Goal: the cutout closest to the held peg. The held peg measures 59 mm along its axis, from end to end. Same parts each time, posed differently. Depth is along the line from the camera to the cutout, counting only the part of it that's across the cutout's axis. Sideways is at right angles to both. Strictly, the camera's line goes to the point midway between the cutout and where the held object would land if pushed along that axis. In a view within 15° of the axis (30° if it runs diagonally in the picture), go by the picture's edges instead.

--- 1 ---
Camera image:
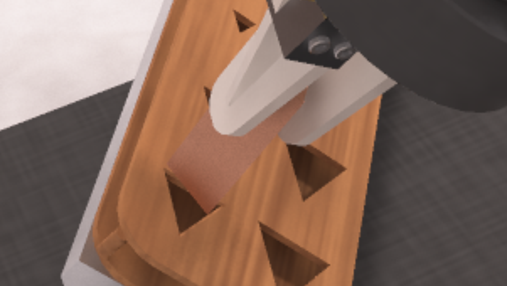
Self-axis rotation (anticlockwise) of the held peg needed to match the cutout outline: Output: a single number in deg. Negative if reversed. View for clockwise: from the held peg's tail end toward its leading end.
-27
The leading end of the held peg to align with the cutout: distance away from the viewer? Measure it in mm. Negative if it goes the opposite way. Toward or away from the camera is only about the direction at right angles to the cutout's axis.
4
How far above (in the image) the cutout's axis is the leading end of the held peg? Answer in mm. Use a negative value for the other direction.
3
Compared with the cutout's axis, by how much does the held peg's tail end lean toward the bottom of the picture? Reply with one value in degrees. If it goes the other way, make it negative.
-7
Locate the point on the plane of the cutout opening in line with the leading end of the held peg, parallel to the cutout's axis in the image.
[177, 201]

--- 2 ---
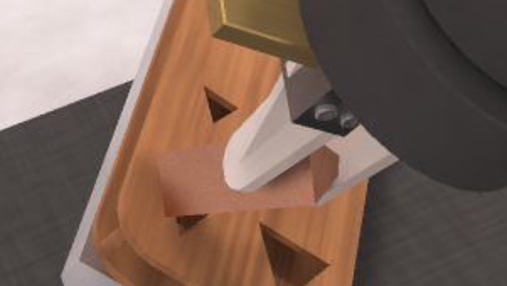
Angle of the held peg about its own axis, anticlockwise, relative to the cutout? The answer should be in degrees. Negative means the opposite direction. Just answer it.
13
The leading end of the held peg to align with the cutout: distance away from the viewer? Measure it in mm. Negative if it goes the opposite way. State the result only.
4
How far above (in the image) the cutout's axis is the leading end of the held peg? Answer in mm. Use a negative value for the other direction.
8
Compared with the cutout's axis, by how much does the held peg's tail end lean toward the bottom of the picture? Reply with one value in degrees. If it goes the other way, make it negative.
24
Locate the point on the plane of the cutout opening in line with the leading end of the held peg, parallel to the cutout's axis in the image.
[166, 189]

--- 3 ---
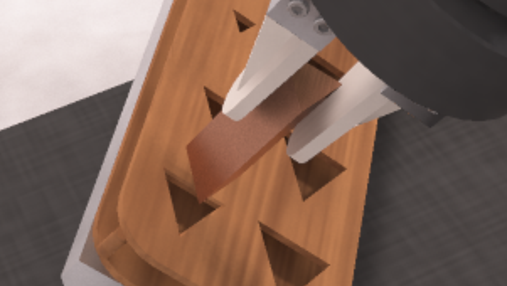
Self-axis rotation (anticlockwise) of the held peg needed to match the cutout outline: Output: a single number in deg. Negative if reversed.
0
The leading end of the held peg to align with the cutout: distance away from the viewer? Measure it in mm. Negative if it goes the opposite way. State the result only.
-6
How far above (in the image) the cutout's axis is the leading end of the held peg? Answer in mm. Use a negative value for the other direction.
3
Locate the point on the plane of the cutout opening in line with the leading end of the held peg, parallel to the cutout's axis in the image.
[194, 187]

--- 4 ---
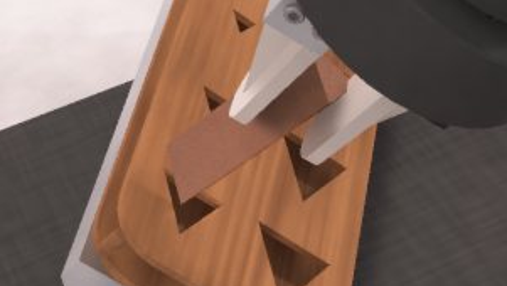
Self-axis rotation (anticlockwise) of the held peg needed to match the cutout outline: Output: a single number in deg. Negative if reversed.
1
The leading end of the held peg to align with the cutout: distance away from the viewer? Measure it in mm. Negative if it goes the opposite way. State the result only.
10
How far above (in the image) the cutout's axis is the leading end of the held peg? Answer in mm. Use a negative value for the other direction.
6
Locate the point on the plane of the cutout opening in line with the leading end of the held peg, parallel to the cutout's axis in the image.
[158, 202]

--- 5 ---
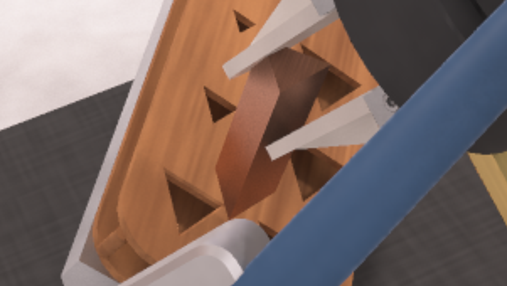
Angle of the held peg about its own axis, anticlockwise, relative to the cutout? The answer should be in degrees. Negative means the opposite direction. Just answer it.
-5
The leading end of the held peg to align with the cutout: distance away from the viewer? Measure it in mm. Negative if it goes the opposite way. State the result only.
-4
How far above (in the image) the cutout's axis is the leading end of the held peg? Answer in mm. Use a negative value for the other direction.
-8
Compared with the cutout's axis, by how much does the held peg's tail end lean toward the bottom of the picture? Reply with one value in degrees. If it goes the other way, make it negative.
-18
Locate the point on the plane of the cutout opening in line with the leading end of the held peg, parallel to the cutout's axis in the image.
[212, 215]

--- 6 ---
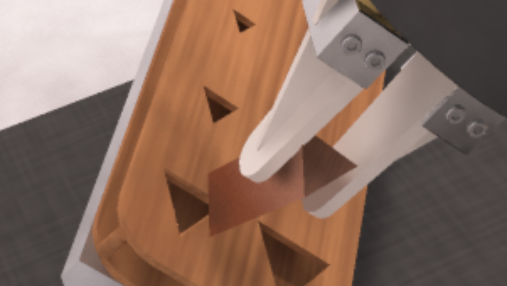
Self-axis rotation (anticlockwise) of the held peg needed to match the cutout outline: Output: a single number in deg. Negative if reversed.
4
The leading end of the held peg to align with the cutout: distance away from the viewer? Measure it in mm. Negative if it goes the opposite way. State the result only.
-4
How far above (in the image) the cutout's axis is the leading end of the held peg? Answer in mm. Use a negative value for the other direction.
-8
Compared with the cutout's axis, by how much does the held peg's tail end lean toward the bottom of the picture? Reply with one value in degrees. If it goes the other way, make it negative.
7
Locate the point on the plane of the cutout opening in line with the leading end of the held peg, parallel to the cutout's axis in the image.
[212, 216]

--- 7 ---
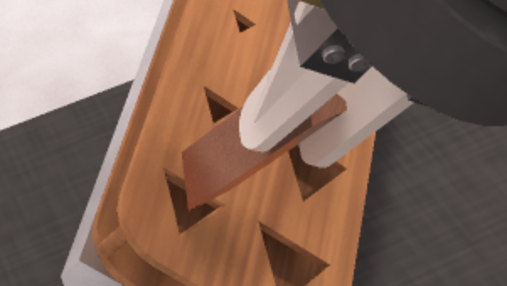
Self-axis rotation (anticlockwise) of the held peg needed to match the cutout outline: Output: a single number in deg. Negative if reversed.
5
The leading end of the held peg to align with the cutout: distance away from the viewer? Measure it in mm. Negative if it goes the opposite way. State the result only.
-2
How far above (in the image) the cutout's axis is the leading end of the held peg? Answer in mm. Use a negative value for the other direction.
2
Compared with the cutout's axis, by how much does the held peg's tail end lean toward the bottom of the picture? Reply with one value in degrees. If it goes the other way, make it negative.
4
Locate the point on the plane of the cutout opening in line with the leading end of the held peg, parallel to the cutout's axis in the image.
[188, 194]

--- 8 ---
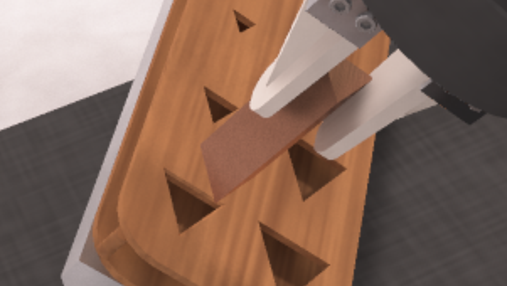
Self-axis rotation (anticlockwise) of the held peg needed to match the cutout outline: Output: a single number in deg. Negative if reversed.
0
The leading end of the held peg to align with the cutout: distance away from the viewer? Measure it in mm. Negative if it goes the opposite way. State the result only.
0
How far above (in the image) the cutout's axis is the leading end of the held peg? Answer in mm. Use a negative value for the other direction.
0
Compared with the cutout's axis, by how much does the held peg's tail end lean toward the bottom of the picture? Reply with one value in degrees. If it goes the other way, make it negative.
0
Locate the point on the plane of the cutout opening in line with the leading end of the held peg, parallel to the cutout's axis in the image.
[190, 202]
